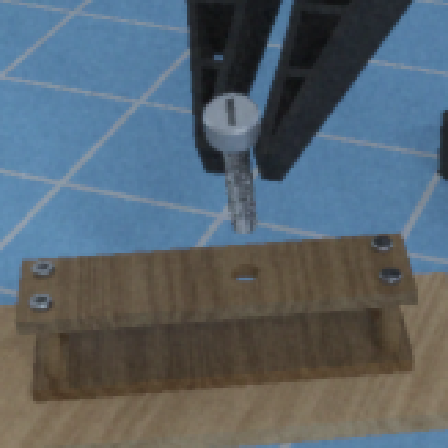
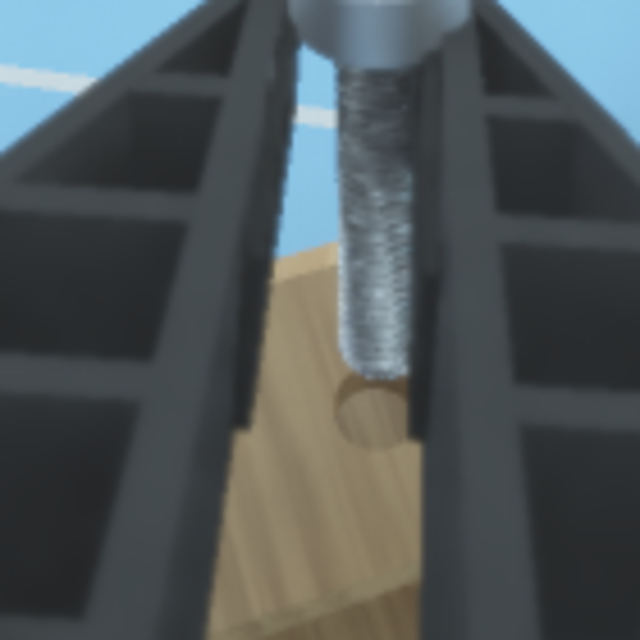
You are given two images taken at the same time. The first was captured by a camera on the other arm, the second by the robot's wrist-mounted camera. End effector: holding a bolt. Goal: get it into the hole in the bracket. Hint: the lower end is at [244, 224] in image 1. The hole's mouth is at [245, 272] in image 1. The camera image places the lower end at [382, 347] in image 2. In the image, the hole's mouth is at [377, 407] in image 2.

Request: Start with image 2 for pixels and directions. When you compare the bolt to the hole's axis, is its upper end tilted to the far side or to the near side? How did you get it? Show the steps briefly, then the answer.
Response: Lower end at [382, 347]
20 mm back along its center line: [380, 123]
If it were straight, that would be at [394, 189]
The difference has a component of 71.2 px to the far side
At about 13.37 px/mm, that's 71.2 / 13.37 = 5.3 mm
Its upper end leans asin(5.3 / 20) = 15° that way, so its lower end points to the near side
=> Far side
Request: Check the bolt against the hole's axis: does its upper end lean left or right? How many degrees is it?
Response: 4° left
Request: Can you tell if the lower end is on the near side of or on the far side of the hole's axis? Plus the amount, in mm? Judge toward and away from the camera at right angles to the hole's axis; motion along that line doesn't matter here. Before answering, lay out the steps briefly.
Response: Image 2: lower end at [382, 347], hole at [377, 407]
Image 1: lower end at [244, 224], hole at [245, 272]
Let g be the gap along the axis, d the offset away from image 2's camera, and s the offset to the right in image 2
s ≈ 0.0 mm
In image 2 it looks 3.9 mm out along the axis: 0.45 g + 0.9 d = 3.9
In image 1 it looks 10.6 mm out along the axis: 0.81 g - 0.54 d + 0.21 s = 10.6
Solving: g = 12.0 mm, d = -1.7 mm
=> 1.7 mm to the near side
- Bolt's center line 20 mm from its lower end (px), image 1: [237, 162]
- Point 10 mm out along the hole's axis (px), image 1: [242, 236]
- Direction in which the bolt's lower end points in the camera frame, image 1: [0.01, 0.50, 0.87]
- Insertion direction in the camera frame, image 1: [0.00, 0.72, 0.70]
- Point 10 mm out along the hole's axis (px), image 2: [382, 340]
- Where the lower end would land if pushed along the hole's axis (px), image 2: [375, 428]
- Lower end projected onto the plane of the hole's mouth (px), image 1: [247, 268]
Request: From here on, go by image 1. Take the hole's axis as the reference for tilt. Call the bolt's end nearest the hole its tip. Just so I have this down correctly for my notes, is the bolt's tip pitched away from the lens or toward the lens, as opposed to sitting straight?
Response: Away
